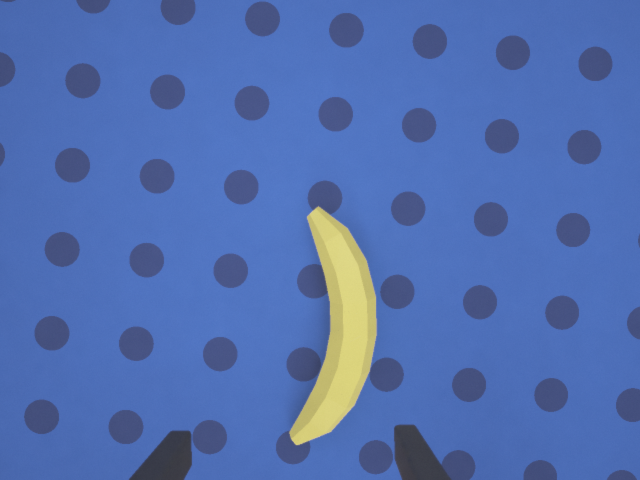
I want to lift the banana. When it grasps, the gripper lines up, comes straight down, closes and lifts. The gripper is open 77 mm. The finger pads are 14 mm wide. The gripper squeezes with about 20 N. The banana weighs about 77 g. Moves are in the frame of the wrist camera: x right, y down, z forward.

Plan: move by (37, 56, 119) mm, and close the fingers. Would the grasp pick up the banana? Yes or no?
No

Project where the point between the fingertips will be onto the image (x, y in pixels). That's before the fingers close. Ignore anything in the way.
(359, 437)

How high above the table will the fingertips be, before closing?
10 mm

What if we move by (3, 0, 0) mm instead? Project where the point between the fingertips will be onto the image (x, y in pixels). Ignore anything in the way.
(300, 446)

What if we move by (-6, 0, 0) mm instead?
(277, 446)

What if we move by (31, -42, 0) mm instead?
(375, 336)

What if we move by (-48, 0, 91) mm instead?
(225, 368)

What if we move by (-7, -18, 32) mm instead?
(281, 370)

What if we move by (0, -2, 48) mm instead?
(299, 393)

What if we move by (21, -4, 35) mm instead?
(344, 399)

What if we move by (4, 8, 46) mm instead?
(308, 414)
